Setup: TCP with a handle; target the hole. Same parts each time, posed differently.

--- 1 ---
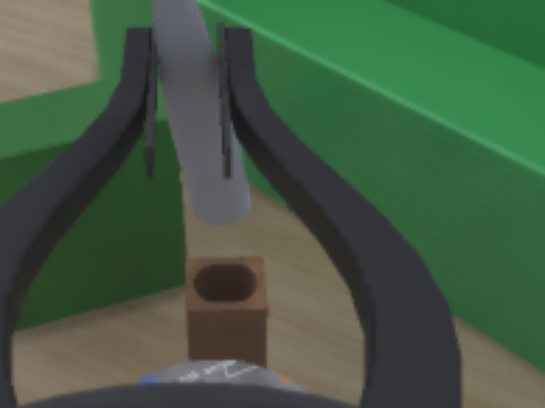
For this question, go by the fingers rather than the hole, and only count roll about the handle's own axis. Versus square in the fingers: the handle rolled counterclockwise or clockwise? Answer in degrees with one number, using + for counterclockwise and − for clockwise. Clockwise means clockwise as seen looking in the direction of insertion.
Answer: -0.3
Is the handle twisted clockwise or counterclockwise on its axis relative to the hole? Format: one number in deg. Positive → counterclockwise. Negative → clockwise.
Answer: -1.1
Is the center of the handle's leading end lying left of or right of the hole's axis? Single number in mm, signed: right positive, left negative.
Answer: 0
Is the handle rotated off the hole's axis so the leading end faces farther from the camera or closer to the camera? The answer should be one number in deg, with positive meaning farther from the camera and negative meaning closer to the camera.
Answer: 7.7
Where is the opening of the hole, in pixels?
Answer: x=225, y=282
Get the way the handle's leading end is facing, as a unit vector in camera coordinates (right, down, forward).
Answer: [0.16, 0.73, 0.67]
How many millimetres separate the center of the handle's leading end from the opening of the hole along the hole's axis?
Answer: 18 mm

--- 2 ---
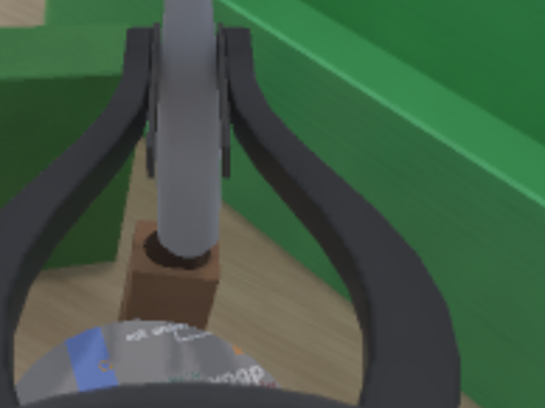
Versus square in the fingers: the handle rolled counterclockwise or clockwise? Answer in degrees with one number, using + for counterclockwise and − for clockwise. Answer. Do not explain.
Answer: 0.0
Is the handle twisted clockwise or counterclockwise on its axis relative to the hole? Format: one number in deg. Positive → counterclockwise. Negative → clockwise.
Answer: 0.0
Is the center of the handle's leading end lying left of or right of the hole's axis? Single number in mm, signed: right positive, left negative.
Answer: 2
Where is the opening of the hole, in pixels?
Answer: x=177, y=249
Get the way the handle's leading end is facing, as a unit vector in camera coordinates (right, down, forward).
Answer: [0.00, 0.85, 0.53]
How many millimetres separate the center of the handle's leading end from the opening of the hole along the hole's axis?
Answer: 1 mm

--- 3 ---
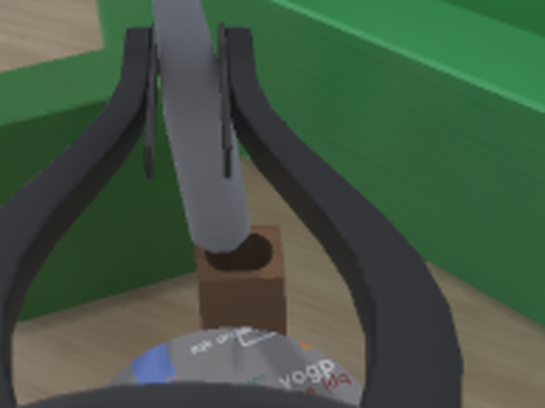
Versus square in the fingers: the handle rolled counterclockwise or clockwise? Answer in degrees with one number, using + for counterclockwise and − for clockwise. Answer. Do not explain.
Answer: 1.8
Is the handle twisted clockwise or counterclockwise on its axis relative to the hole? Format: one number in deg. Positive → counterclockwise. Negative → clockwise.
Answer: 1.7
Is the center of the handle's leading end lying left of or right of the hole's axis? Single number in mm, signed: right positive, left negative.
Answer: -4
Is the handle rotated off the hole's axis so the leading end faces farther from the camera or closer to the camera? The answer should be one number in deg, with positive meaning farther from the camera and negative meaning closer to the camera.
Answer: 0.5
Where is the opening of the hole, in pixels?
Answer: x=239, y=252
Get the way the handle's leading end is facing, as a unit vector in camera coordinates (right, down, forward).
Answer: [0.15, 0.83, 0.54]
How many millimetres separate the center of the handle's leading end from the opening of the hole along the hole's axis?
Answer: 1 mm
